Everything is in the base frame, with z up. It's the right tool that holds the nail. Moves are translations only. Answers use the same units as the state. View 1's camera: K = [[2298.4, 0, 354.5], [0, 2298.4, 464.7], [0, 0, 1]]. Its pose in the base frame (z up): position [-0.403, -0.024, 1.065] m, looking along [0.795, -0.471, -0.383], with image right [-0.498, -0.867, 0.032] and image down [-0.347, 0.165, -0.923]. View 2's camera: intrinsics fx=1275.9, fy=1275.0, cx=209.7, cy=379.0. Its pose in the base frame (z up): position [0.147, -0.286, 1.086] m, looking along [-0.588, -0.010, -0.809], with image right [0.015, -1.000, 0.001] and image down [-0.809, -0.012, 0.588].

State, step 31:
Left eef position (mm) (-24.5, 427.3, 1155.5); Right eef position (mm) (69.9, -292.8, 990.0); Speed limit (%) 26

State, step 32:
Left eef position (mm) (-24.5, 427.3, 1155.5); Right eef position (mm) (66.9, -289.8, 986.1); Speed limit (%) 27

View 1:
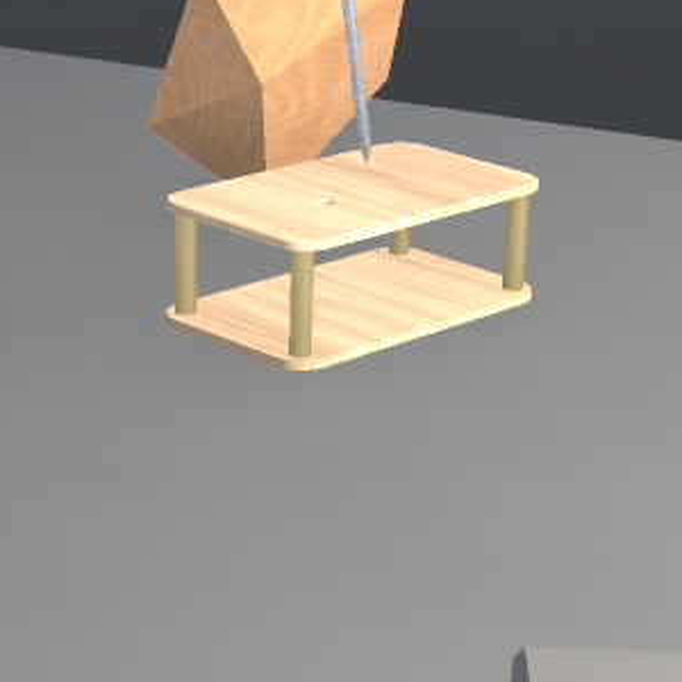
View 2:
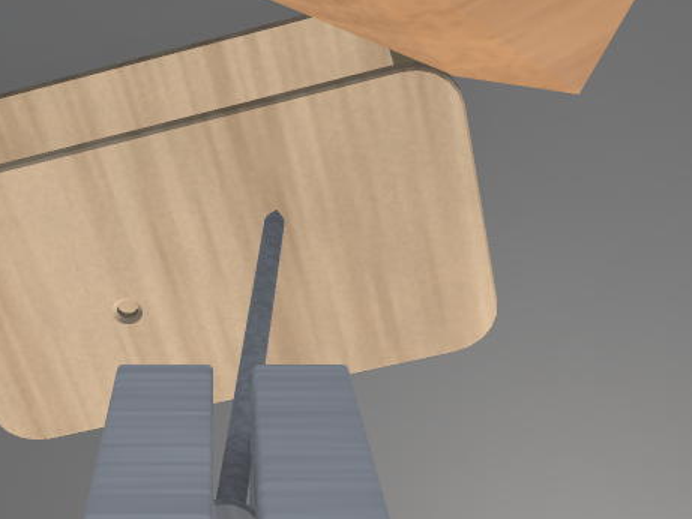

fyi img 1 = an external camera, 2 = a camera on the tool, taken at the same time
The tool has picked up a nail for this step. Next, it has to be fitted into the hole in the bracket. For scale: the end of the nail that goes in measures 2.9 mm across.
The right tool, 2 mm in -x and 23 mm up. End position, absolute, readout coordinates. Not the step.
(64.9, -289.8, 1009.1)

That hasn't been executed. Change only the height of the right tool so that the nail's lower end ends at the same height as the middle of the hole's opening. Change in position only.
(0.0, 0.0, -2.1)

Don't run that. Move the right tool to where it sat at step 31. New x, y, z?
(69.9, -292.8, 990.0)

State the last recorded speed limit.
27%
